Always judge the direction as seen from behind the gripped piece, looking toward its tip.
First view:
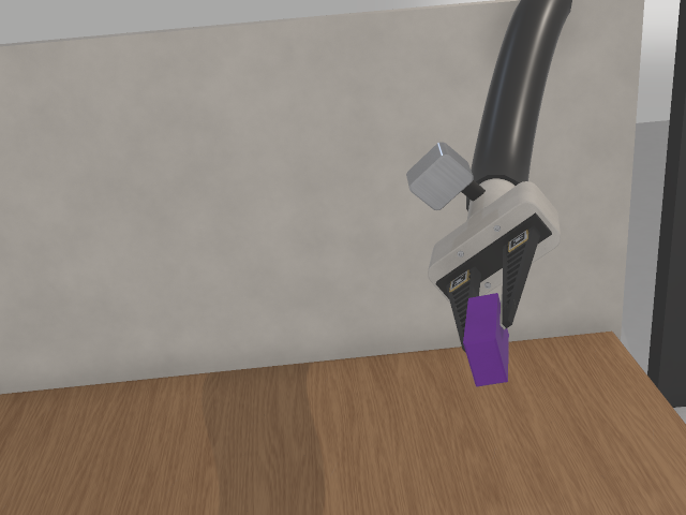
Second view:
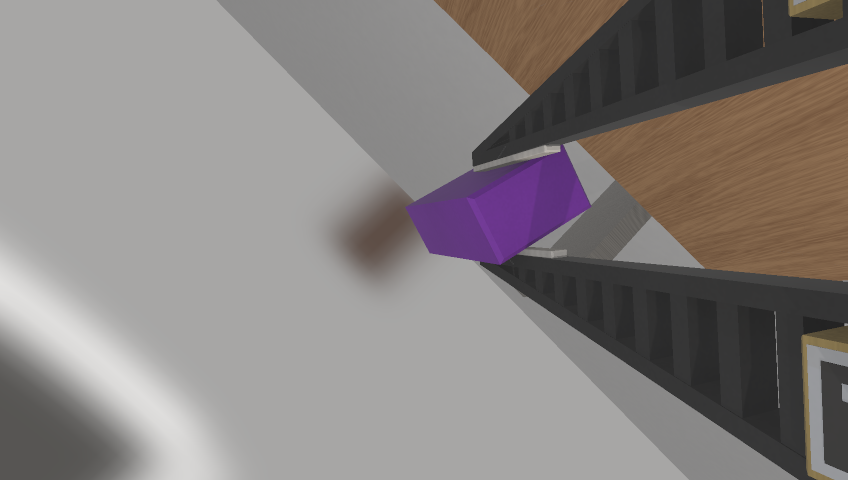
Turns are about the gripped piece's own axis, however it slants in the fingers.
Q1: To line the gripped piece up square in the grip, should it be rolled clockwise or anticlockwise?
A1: clockwise
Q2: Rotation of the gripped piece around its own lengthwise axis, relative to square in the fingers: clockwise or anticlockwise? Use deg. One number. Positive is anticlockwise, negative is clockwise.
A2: 24
